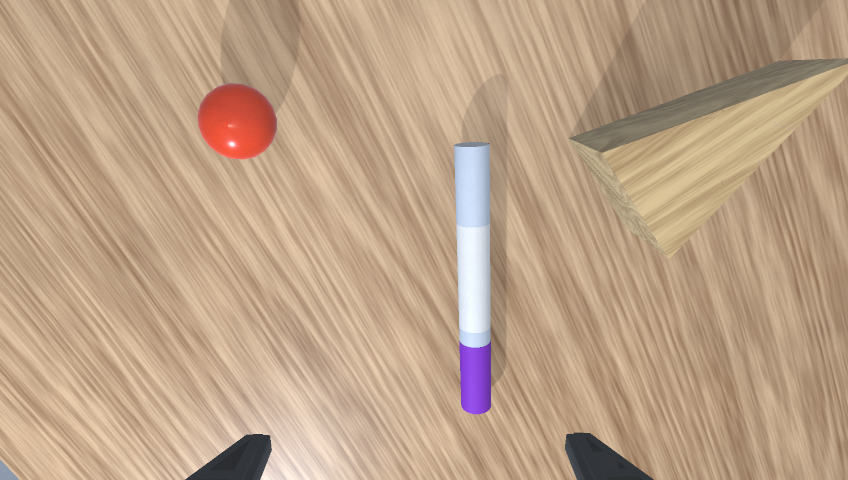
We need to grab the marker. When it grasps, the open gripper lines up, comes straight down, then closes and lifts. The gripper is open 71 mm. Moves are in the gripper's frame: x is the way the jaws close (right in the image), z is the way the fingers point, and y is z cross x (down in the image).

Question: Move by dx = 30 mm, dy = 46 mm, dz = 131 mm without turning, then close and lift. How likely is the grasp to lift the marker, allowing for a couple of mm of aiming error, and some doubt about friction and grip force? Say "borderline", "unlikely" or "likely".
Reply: likely
